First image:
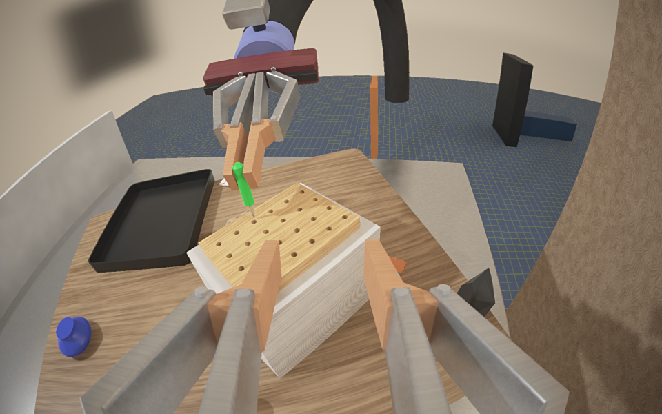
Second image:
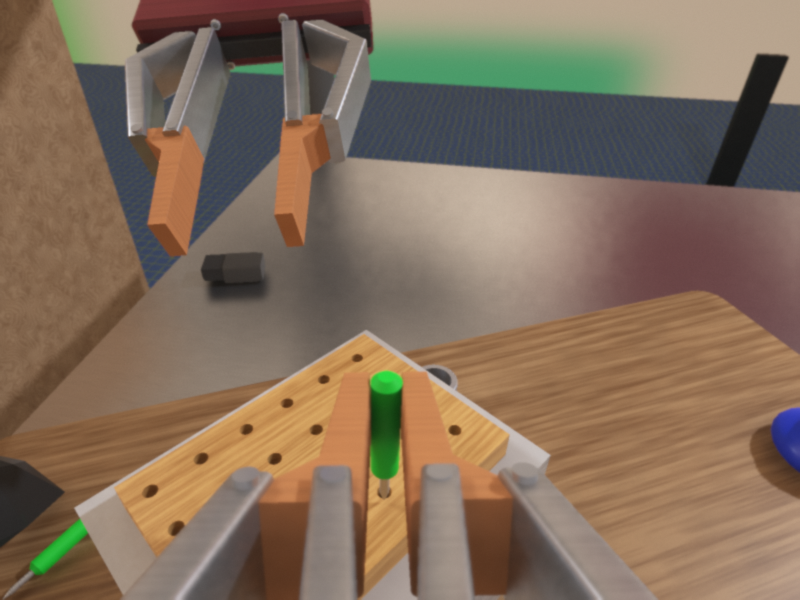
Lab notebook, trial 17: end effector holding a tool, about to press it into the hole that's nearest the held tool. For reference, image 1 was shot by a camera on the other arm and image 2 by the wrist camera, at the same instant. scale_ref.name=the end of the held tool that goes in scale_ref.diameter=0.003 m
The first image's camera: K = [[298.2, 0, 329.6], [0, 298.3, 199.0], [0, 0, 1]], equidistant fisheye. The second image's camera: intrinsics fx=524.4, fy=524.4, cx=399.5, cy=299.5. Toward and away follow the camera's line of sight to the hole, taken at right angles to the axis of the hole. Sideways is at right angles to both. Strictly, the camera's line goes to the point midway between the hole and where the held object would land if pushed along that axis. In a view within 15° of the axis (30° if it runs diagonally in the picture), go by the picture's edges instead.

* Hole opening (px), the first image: (254, 221)
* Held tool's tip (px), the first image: (254, 217)
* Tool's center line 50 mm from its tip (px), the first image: (238, 167)
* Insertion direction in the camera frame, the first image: [0.07, 0.79, 0.61]
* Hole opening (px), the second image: (384, 491)
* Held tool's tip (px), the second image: (384, 499)
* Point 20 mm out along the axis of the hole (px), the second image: (383, 452)
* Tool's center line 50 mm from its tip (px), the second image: (386, 385)
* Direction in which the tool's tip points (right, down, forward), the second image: [-0.03, 0.81, 0.58]
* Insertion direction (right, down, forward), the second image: [-0.01, 0.80, 0.60]
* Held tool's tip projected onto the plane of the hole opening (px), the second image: (384, 501)
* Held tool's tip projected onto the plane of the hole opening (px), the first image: (254, 219)
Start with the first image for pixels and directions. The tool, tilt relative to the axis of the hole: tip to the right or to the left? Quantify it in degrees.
Right, 1°
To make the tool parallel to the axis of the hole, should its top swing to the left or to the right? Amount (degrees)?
Right, 1°
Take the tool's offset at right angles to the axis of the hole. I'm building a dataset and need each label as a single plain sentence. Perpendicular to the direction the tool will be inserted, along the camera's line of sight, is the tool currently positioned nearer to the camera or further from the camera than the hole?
It is positioned further from the camera.
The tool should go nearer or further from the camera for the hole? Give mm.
Nearer, 3 mm.
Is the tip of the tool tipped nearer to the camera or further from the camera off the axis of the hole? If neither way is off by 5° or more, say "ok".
ok
